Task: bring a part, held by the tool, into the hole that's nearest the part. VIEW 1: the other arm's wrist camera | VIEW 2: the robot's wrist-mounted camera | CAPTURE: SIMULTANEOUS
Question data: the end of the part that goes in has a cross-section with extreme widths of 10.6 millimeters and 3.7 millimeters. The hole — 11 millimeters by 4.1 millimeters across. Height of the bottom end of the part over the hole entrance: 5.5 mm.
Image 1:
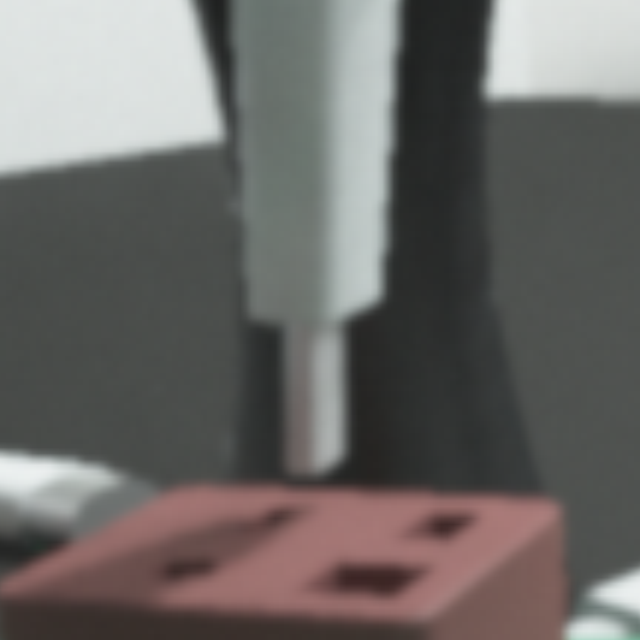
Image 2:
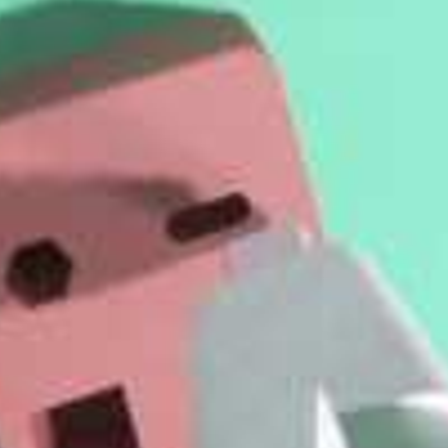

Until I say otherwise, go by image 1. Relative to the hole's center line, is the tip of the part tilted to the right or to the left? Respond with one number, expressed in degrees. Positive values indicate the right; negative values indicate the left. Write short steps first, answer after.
Tip at (314, 464)
50 mm back along its center line: (316, 48)
If it were straight, that would be at (281, 47)
The difference has a component of 34.0 px to the right
At about 8.63 px/mm, that's 34.0 / 8.63 = 3.9 mm
Its tail end leans asin(3.9 / 50) = 4° that way, so its tip points to the left
Final answer: -4
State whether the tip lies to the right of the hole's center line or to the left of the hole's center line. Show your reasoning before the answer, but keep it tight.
Tip at (314, 464), hole at (270, 518)
Gap along the axis ≈ 5.5 mm
Pushed straight in, it lands at (317, 507)
Its miss has a component of 47.8 px to the right
Scale that way ≈ 8.3 px/mm
Offset = 47.8 / 8.3 = 5.8 mm
Final answer: Right
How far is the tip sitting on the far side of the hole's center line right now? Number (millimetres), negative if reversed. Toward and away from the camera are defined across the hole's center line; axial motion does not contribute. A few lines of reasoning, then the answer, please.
Image 1: tip at (314, 464), hole at (270, 518)
Image 2: tip at (263, 244), hole at (208, 217)
Let g be the gap along the axis, d the offset away from image 1's camera, and s the offset to the right in image 1
s ≈ 5.8 mm
In image 1 it looks 6.1 mm out along the axis: 0.97 g + 0.25 d = 6.1
In image 2 it looks 5.7 mm across the axis (right is positive): 0.88 d + 0.47 s = 5.7
Solving: g = 5.4 mm, d = 3.4 mm
Final answer: 3.4
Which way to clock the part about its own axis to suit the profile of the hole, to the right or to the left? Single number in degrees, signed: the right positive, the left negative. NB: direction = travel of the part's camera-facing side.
-2
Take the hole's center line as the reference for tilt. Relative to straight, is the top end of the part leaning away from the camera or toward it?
It leans 2 degrees toward the camera.
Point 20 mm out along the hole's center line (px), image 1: (256, 355)
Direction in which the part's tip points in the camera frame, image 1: [-0.02, 0.96, 0.26]
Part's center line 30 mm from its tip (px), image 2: (298, 351)
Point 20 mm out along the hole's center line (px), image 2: (220, 265)
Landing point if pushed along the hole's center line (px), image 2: (259, 232)
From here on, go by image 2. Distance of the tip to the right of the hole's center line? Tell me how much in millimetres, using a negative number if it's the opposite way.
5.5
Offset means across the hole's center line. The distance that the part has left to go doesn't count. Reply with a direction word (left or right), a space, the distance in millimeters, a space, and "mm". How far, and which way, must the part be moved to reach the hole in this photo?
left 5.5 mm
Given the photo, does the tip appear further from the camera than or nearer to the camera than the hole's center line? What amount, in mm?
Further, 3.8 mm
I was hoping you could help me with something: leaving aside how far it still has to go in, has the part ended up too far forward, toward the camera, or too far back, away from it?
back
